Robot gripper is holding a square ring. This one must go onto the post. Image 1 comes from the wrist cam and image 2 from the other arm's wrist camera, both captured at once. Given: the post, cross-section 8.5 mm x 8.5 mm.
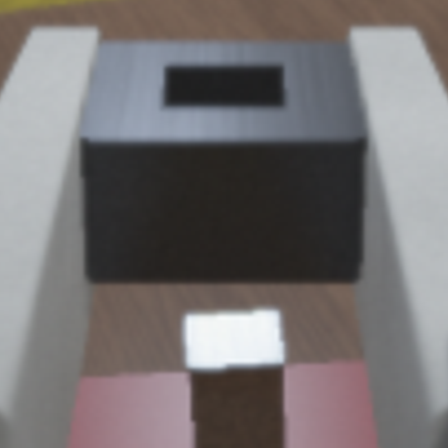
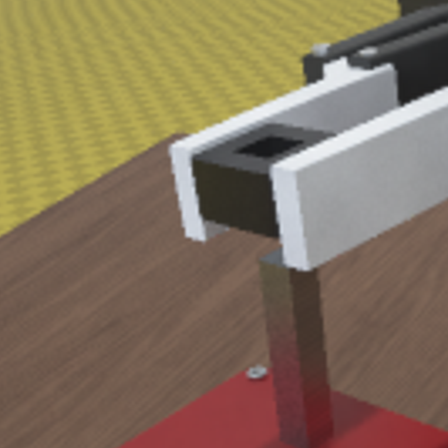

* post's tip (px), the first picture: [233, 338]
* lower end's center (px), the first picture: [224, 224]
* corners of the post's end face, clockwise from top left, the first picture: [186, 318], [275, 312], [283, 361], [188, 367]
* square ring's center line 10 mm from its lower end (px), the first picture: [224, 121]
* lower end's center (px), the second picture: [278, 209]
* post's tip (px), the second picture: [287, 256]
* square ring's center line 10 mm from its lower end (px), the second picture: [271, 162]
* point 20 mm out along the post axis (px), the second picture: [277, 165]
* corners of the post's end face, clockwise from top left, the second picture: [258, 259], [285, 244], [316, 253], [288, 268]
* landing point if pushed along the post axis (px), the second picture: [284, 259]
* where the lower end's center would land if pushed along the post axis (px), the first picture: [229, 331]

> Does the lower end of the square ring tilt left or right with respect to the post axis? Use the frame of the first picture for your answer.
left

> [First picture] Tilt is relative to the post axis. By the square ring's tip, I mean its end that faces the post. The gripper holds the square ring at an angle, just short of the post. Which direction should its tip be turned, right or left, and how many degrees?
Right, 2 degrees

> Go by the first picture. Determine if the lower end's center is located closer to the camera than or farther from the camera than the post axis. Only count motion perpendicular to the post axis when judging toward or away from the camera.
farther
